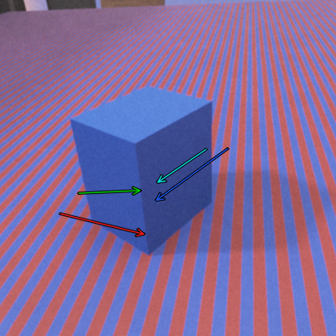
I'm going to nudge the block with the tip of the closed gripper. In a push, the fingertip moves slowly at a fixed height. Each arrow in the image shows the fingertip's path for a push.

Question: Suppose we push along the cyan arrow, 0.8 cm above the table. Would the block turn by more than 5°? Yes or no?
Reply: Yes
